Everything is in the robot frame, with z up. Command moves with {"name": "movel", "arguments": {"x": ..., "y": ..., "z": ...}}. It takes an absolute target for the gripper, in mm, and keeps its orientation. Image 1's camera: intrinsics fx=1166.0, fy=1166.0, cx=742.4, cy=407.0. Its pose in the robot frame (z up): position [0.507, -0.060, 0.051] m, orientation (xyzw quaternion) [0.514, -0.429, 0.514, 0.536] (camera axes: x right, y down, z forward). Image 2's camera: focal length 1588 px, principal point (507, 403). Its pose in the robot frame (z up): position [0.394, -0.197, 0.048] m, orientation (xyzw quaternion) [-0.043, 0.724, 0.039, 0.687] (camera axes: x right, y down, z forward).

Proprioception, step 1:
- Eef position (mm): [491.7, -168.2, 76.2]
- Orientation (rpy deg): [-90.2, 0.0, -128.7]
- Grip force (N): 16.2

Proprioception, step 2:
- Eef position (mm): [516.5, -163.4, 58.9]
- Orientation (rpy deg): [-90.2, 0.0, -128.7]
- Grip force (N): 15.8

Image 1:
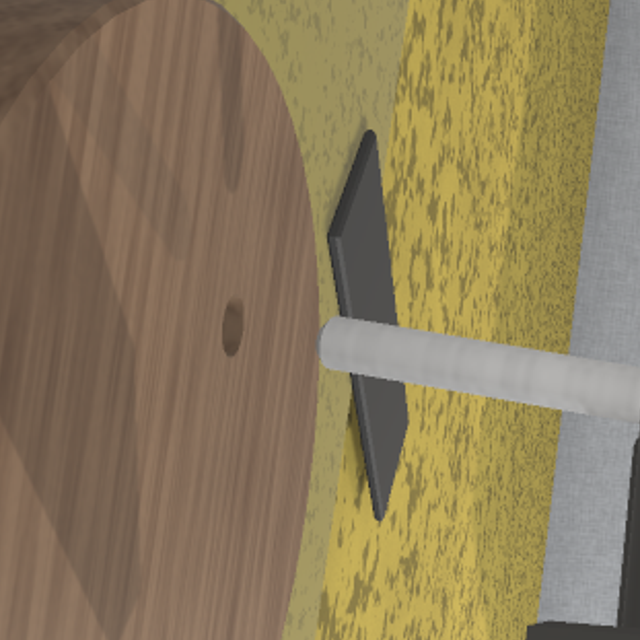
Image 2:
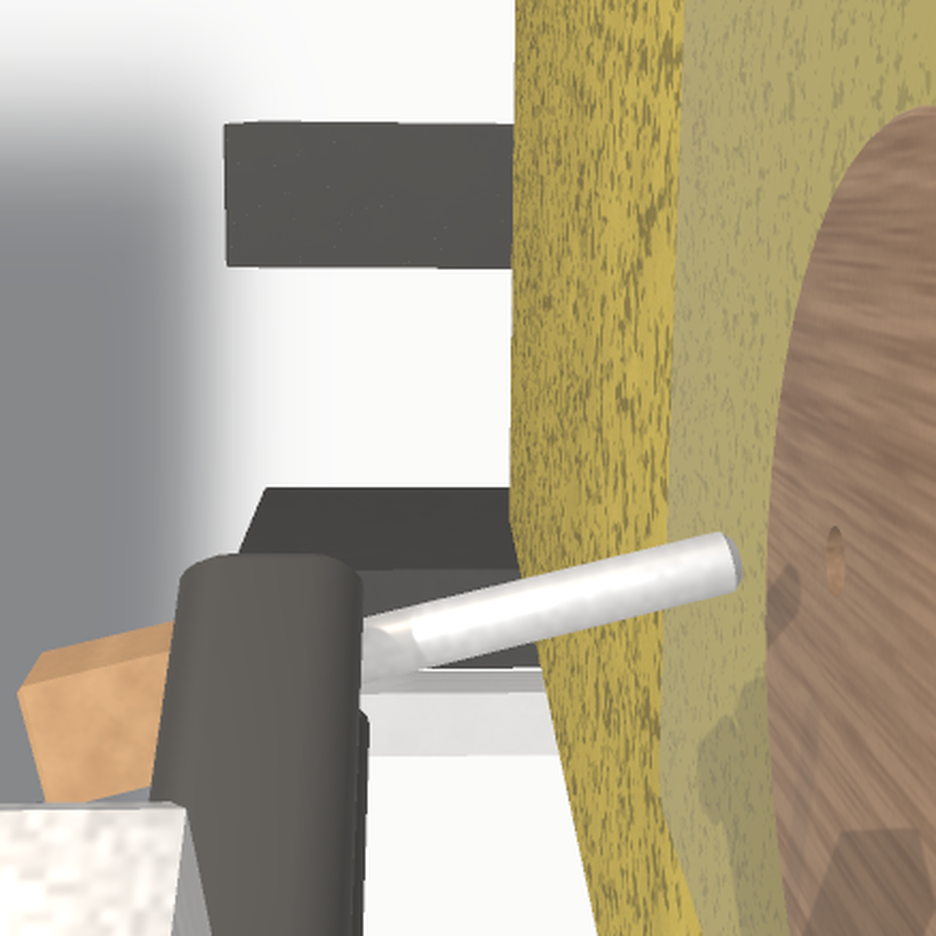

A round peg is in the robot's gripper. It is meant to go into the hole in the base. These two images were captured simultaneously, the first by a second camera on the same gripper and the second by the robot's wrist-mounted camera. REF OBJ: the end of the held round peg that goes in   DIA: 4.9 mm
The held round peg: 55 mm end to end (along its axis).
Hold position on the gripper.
{"name": "movel", "arguments": {"x": 516.5, "y": -163.4, "z": 58.9}}

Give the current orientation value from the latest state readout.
[-90.2, 0.0, -128.7]

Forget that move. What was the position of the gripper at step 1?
[491.7, -168.2, 76.2]

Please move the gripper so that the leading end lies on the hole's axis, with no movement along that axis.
{"name": "movel", "arguments": {"x": 516.9, "y": -163.1, "z": 58.9}}
